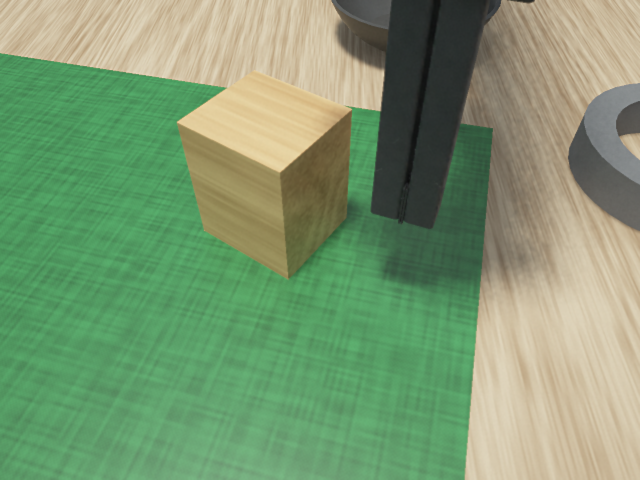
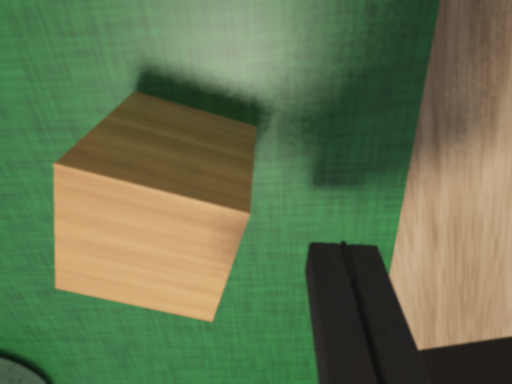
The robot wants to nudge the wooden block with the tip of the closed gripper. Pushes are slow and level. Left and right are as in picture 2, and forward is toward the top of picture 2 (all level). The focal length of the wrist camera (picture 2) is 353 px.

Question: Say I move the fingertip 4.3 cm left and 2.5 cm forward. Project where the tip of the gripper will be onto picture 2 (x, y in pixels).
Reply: (220, 197)

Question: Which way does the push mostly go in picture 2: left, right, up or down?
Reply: left

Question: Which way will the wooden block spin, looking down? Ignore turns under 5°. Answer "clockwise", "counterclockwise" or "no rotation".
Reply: counterclockwise

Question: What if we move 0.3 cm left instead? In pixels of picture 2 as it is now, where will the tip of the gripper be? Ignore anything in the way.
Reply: (331, 256)

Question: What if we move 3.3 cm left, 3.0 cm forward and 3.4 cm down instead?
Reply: (252, 143)

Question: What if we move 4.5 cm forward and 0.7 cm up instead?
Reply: (364, 153)

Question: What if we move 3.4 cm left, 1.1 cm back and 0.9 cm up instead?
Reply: (247, 294)

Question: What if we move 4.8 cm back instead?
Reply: (326, 337)
